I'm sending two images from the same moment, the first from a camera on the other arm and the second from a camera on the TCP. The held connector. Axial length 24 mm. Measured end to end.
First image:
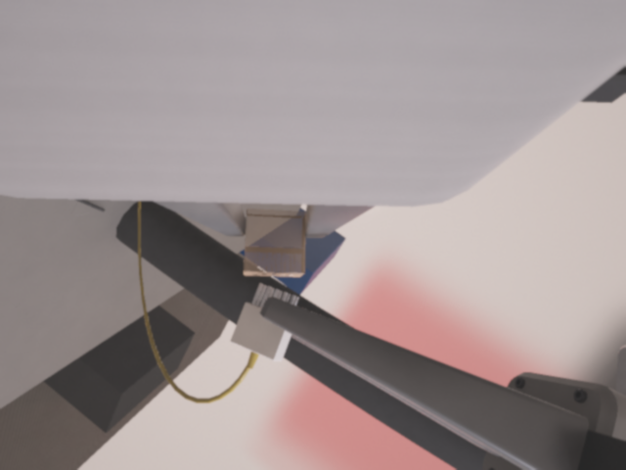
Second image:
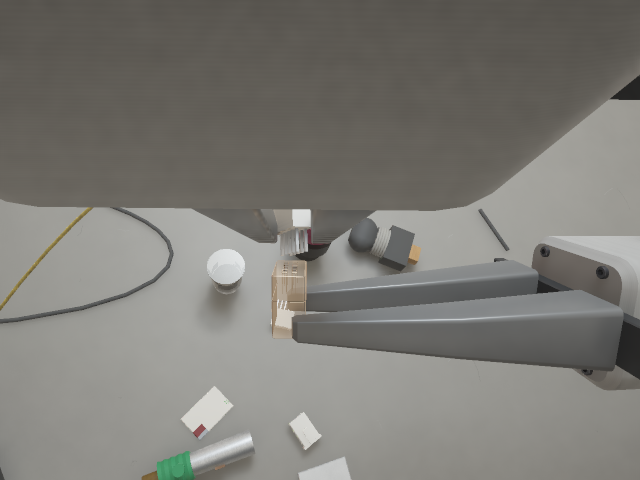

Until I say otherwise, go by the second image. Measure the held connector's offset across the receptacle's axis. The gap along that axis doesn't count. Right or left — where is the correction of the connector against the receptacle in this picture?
Left
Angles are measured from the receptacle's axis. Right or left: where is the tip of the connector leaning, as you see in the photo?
right
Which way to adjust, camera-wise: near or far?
Far.
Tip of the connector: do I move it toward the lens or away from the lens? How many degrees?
Away from the lens, 20°
